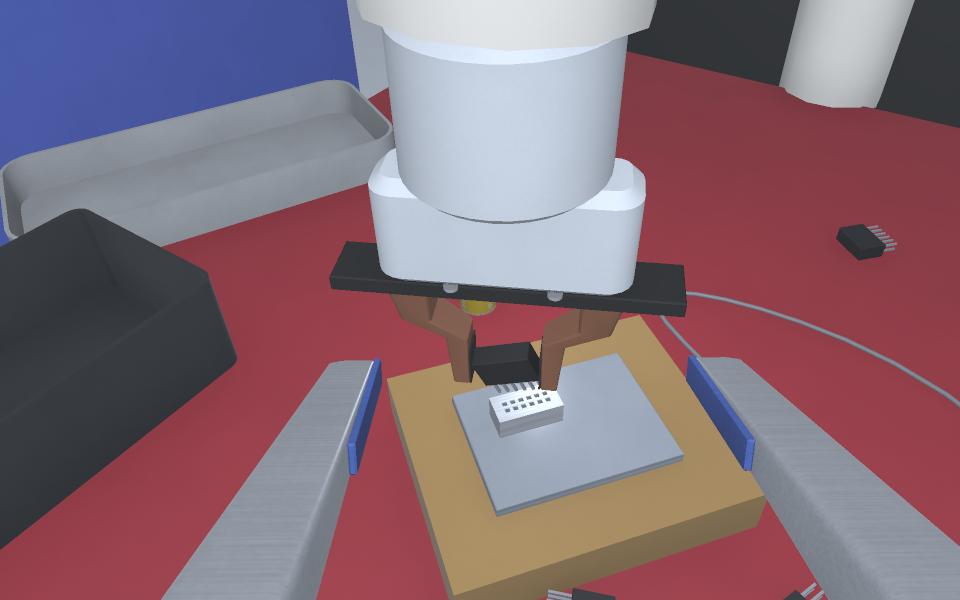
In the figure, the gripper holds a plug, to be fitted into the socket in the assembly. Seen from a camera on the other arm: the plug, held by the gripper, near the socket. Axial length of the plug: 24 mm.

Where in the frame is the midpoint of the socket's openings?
(526, 401)

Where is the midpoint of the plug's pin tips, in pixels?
(521, 385)

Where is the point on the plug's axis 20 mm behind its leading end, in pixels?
(504, 359)

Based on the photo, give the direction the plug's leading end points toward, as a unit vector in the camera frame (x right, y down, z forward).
[0.36, 0.58, 0.73]

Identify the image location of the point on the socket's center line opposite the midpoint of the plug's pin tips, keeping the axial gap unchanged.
(526, 379)

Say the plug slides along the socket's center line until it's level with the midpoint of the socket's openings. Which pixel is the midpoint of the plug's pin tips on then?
(520, 407)

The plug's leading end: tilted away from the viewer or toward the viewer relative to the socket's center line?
Away

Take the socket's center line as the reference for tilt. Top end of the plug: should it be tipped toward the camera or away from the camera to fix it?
away

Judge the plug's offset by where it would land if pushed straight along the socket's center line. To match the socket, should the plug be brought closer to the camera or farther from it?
Farther

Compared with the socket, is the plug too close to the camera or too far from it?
Too close

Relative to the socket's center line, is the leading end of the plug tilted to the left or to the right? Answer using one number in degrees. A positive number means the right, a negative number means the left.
+18.8

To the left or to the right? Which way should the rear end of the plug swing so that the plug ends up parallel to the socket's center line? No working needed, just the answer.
Right

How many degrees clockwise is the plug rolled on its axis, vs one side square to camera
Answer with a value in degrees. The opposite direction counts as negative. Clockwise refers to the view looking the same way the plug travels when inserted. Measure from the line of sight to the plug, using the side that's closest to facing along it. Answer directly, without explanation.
+32.5

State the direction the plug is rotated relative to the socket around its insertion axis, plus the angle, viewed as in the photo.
clockwise, 26.6°

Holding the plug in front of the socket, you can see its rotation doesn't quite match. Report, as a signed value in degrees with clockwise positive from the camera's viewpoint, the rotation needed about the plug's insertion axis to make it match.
-26.6 degrees

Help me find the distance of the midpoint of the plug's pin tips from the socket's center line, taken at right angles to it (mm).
3.9 mm
